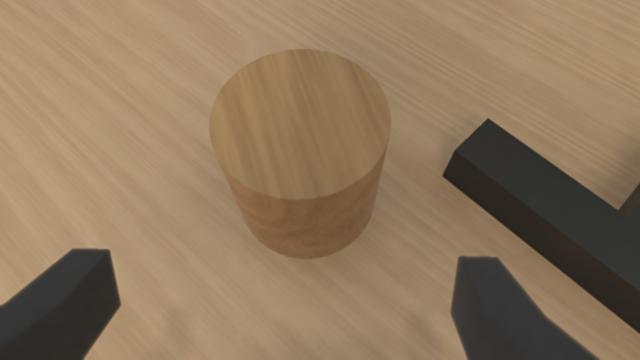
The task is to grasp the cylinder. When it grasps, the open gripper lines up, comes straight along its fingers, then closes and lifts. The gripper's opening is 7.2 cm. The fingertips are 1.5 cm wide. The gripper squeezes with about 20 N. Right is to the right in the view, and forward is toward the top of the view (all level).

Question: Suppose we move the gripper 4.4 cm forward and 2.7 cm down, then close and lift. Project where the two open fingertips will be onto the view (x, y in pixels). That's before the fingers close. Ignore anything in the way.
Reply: (183, 163) and (414, 167)

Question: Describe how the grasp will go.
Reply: It's held firmly, and lifts cleanly.

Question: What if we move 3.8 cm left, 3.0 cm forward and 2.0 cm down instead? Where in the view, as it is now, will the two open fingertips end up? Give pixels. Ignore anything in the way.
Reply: (35, 193) and (284, 197)

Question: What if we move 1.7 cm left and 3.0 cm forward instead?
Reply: (71, 157) and (364, 161)

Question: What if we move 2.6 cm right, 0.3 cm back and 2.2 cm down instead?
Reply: (252, 314) and (540, 320)

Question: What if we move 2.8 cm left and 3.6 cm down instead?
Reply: (74, 311) and (324, 317)
